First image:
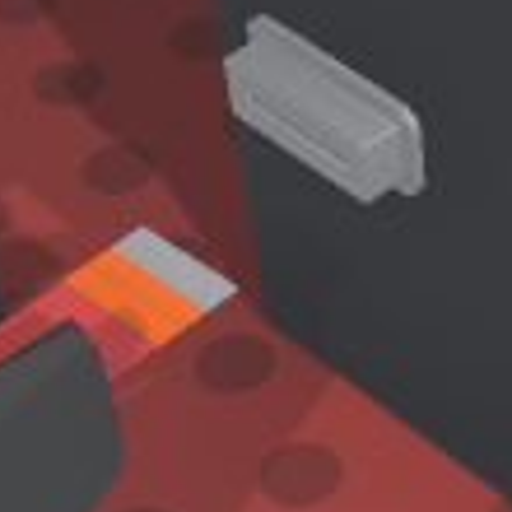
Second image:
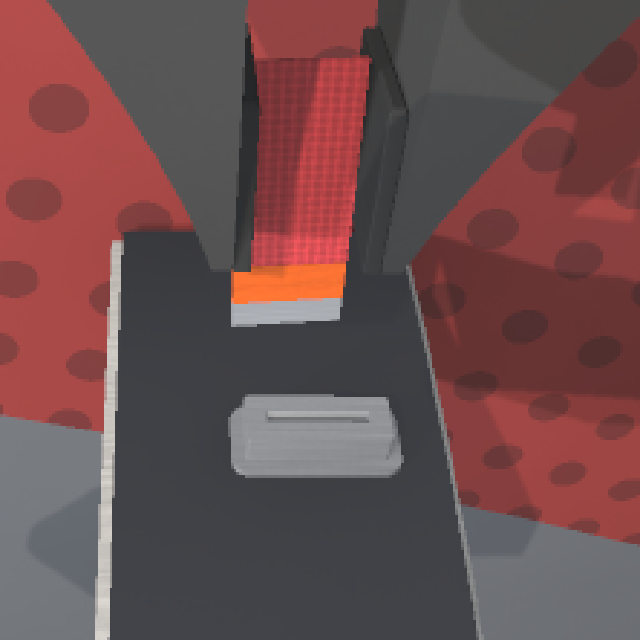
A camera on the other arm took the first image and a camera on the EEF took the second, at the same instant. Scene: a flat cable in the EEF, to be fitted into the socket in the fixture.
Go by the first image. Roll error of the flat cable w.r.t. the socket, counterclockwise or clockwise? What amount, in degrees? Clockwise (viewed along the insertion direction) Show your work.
Across its tip, its midline runs from (143, 228) to (236, 288)
Matched to the socket, that would run from (142, 224) to (236, 292)
So it's rolled about 5° counterclockwise
So: Counterclockwise, 5 deg
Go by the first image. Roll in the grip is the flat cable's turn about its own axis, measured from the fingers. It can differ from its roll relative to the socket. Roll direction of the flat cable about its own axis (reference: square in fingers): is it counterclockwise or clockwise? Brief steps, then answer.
Across its tip, its midline runs from (143, 228) to (236, 288)
Square in the fingers, that would run from (142, 224) to (236, 292)
So it's rolled about 5° counterclockwise
So: Counterclockwise
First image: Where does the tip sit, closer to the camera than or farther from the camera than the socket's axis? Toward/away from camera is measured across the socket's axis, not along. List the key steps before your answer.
The first image: tip at (189, 257), socket at (295, 130)
The second image: tip at (285, 321), socket at (319, 417)
Let g be the gap along the axis, d the offset away from the first image's camera, and s the offset downward in the first image
s ≈ 4.7 mm
In the first image it looks 15.6 mm out along the axis: 0.9 g + 0.44 d - 0.01 s = 15.6
In the second image it looks -6.2 mm across the axis (right is positive): 0.49 d - 0.87 s = -6.2
Solving: g = 19.5 mm, d = -4.3 mm
So: Closer
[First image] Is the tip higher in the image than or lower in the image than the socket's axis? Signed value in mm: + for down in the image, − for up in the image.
4.7
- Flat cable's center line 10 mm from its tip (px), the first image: (108, 313)
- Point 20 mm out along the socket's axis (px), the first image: (144, 229)
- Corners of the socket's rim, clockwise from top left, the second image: (268, 413), (368, 414), (368, 420), (269, 420)
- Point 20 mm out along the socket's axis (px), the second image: (334, 319)
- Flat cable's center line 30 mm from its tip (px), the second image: (298, 128)
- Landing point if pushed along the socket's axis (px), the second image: (275, 416)
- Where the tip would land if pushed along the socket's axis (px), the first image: (336, 158)
